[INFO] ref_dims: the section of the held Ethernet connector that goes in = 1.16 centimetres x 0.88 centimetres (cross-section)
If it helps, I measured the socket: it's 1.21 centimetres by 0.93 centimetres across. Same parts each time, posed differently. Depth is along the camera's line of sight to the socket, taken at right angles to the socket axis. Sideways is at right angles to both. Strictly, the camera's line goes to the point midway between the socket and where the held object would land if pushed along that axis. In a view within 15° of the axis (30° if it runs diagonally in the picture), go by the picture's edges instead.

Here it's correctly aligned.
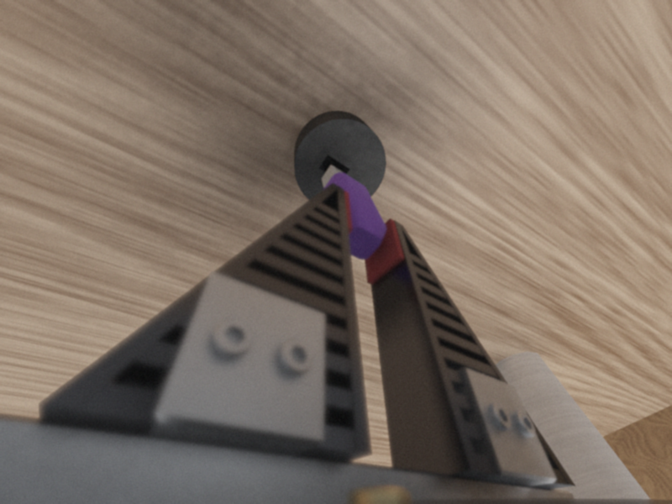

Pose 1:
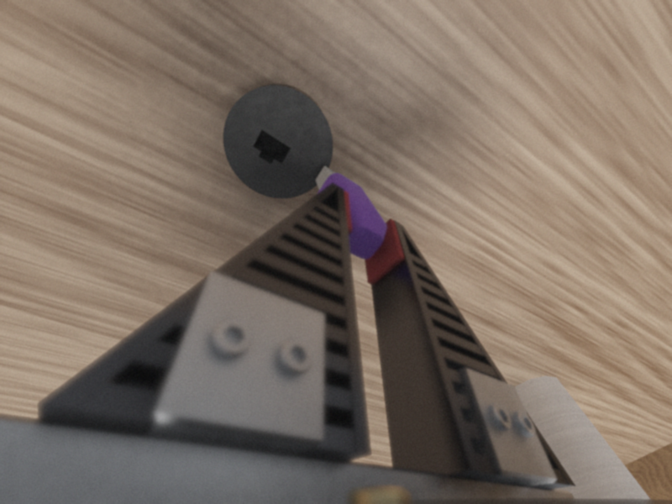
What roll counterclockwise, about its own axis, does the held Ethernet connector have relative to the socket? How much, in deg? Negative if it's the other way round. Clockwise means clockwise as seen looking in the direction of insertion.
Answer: 0

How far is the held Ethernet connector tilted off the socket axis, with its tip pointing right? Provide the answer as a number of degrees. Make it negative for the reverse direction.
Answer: -5

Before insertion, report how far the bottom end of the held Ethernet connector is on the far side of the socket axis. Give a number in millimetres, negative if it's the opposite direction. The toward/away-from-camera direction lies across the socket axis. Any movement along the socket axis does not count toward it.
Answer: +13.0
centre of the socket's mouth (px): (272, 147)

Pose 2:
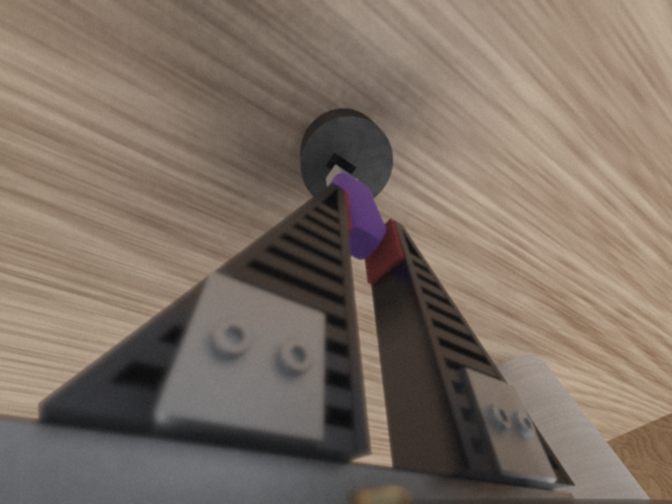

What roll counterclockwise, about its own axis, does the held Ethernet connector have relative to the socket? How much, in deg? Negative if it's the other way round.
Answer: 0

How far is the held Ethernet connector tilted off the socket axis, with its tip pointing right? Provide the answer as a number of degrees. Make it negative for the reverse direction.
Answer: +2

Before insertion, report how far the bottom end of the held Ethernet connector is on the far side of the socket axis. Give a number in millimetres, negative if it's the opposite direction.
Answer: +0.9
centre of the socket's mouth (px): (341, 166)

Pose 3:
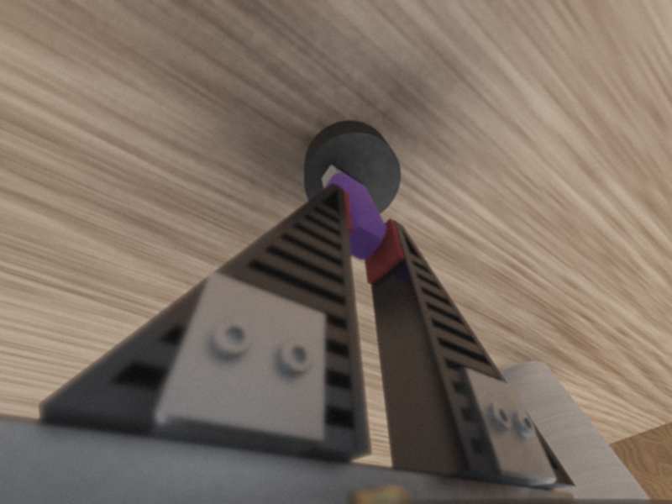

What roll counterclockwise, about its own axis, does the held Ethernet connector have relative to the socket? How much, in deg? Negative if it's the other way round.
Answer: +2

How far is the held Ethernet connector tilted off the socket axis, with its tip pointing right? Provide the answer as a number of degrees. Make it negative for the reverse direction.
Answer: -3

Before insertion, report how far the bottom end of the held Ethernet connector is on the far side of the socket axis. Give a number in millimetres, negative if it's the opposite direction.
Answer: -3.6
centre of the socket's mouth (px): (346, 182)

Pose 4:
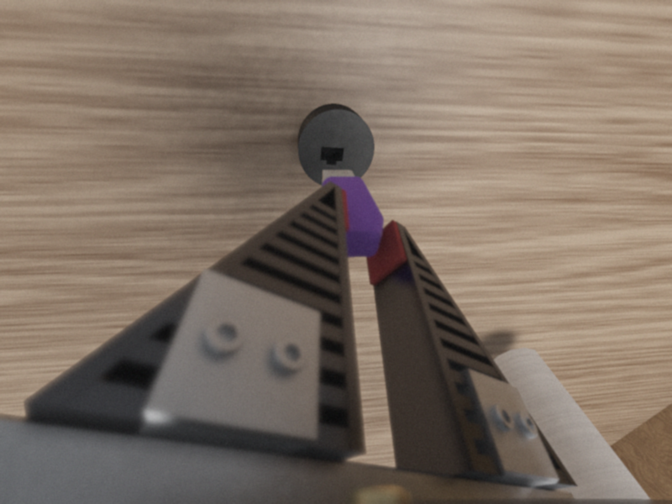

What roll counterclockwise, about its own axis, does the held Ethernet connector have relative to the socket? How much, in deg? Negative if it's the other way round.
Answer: +2

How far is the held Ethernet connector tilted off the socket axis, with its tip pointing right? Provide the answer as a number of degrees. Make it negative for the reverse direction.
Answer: -1

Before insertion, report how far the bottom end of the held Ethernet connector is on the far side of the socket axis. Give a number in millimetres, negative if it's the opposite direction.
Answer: -4.1
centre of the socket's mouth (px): (332, 154)

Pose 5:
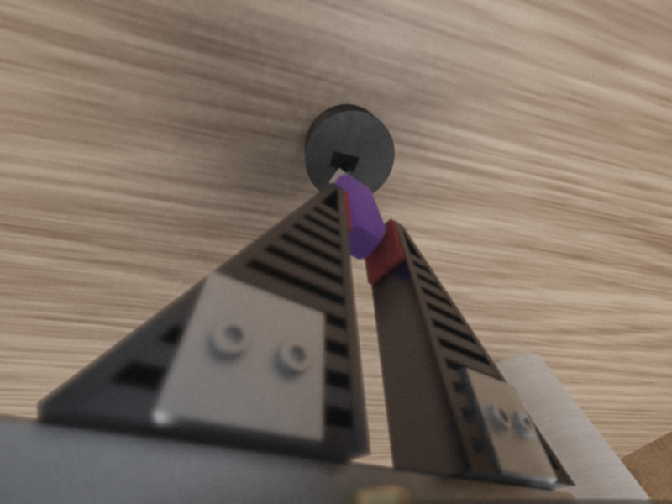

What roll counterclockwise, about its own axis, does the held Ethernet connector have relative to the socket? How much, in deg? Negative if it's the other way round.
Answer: -19

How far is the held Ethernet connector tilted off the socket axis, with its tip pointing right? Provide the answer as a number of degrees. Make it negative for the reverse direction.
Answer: +3

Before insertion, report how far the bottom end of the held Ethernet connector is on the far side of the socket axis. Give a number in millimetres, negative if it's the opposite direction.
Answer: +2.3
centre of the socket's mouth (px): (344, 161)

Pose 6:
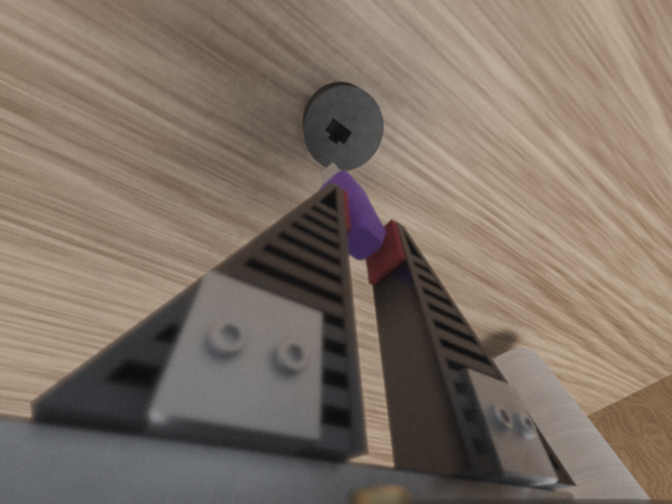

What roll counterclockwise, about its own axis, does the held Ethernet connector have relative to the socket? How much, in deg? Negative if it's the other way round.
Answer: -13

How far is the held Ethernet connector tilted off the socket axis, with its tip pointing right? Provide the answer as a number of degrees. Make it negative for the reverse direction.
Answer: -1

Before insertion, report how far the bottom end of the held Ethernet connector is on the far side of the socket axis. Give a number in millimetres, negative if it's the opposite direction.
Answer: +5.1
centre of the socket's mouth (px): (338, 131)

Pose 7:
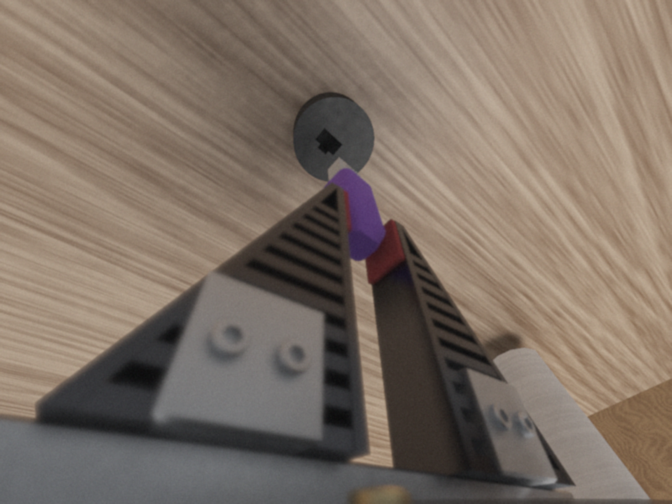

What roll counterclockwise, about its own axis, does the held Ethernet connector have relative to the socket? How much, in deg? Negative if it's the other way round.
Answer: +1

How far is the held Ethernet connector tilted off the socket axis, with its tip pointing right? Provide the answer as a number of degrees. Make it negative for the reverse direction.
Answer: +5

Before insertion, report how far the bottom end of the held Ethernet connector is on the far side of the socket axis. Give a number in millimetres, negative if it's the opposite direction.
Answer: +3.1
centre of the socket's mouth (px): (329, 142)
